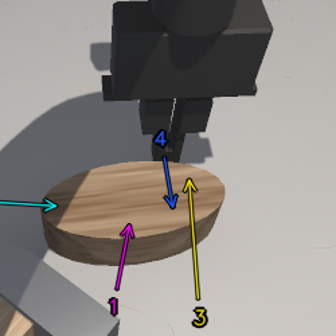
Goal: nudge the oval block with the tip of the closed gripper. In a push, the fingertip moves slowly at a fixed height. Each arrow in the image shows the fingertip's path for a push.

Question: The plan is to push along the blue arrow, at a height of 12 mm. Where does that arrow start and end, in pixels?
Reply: From (164, 157) to (172, 206)

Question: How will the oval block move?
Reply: It slides, and turns clockwise by about 25° (seen from above).
